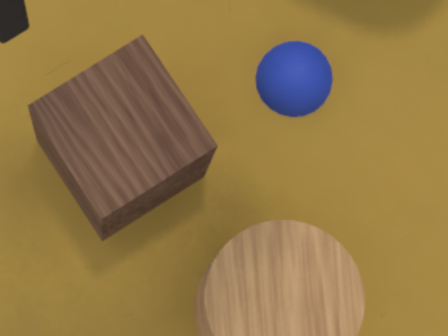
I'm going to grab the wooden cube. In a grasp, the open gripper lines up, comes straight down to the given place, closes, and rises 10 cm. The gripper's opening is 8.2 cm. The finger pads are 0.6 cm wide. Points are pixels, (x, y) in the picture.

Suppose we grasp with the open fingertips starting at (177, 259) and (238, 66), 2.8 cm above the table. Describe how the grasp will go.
It slips out as the fingers close.
